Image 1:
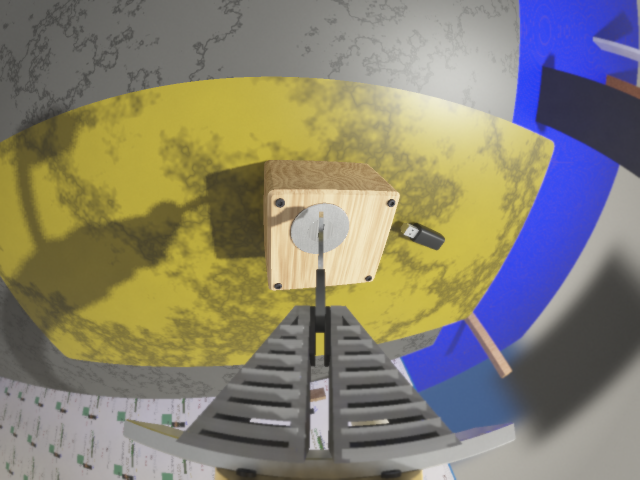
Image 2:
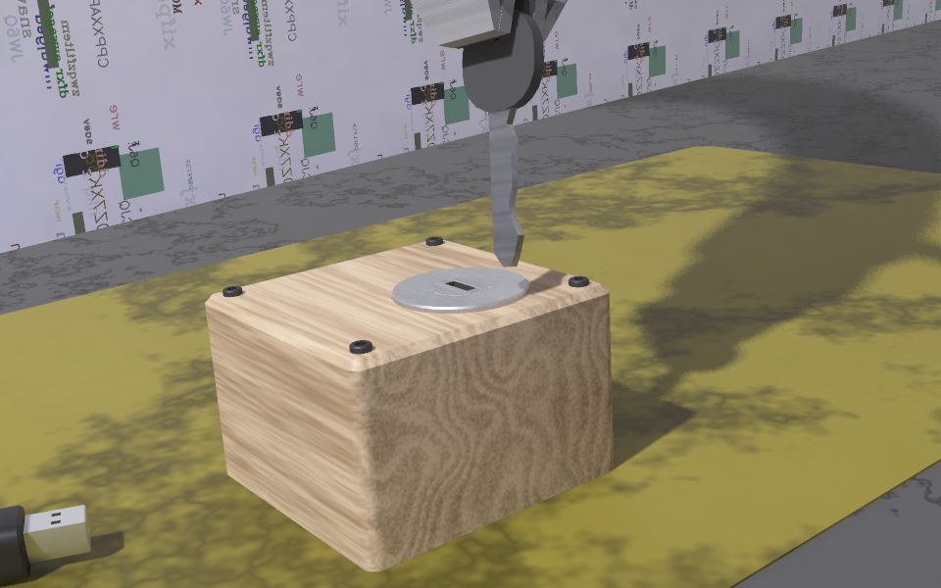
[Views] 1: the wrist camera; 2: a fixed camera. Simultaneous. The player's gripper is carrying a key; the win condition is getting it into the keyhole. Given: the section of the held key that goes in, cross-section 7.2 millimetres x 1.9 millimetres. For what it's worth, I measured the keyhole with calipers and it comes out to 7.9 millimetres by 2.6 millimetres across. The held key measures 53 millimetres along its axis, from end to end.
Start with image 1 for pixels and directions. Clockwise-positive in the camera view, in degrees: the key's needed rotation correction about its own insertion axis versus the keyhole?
8°
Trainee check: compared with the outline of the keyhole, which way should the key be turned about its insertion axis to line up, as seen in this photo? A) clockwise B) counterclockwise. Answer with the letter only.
A
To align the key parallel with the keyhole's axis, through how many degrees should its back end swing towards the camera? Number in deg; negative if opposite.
7
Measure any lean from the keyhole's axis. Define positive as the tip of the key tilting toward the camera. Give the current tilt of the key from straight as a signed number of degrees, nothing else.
7
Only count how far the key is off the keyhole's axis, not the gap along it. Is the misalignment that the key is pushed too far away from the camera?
No
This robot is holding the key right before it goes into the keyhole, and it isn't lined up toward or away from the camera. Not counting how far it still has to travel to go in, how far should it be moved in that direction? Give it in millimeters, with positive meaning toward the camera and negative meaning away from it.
-13 mm
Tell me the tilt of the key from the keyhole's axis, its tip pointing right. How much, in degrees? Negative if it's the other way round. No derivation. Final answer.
17
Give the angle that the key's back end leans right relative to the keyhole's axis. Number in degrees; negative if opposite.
-17
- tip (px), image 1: (321, 213)
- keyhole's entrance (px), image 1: (321, 230)
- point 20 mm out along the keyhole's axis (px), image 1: (331, 257)
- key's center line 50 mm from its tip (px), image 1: (320, 322)
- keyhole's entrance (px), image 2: (460, 286)
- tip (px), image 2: (510, 266)
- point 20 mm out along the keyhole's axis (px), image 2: (454, 194)
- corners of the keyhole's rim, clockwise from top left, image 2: (444, 283), (454, 281), (476, 288), (466, 291)
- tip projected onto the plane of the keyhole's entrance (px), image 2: (511, 295)
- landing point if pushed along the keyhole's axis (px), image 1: (318, 206)
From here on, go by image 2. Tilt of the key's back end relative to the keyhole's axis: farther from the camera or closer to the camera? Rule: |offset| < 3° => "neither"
farther
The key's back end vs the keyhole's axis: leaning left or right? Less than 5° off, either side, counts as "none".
none
